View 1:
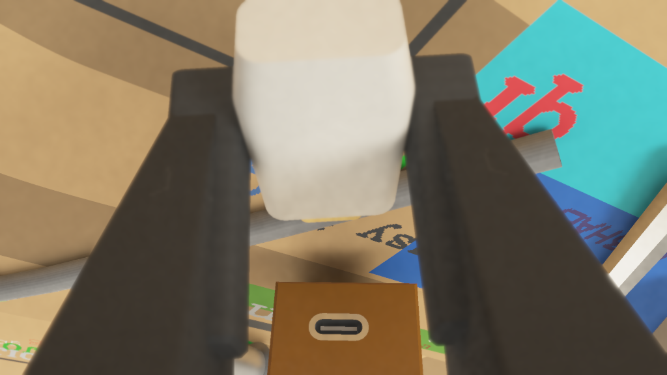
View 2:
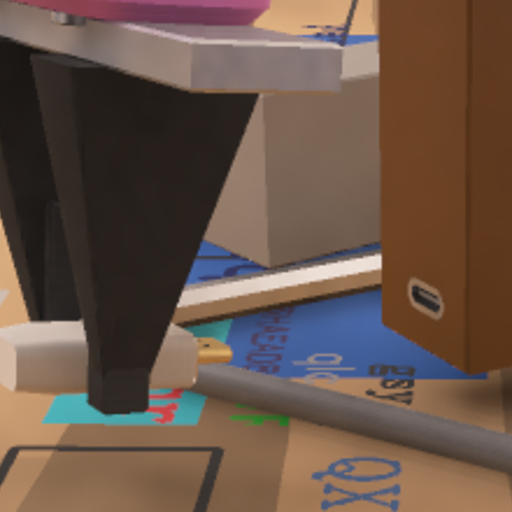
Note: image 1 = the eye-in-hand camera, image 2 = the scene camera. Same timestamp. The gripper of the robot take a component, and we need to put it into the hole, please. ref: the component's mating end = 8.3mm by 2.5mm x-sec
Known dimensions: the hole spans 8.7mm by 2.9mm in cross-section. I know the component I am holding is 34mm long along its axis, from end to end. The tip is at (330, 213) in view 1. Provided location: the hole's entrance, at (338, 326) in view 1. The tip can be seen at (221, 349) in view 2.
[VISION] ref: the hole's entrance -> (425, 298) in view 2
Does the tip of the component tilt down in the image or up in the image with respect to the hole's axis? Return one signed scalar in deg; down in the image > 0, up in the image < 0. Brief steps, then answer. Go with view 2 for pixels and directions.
Tip at (221, 349)
30 mm back along its center line: (29, 359)
If it were straight, that would be at (30, 387)
The difference has a component of 28.5 px up in the image
At about 7.04 px/mm, that's 28.5 / 7.04 = 4.0 mm
Its back end leans asin(4.0 / 30) = 8° that way, so its tip points down in the image
Answer: 8
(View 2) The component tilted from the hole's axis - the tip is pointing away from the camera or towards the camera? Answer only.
Away
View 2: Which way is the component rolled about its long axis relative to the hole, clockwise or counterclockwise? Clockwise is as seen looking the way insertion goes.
Counterclockwise
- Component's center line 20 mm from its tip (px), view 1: (325, 128)
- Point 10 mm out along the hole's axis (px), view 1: (337, 304)
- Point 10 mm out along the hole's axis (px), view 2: (370, 309)
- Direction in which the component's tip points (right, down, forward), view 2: [0.87, -0.08, 0.49]
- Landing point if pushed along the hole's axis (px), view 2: (426, 308)
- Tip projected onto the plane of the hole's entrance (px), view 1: (336, 319)
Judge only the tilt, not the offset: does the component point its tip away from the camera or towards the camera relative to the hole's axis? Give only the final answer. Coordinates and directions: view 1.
Away
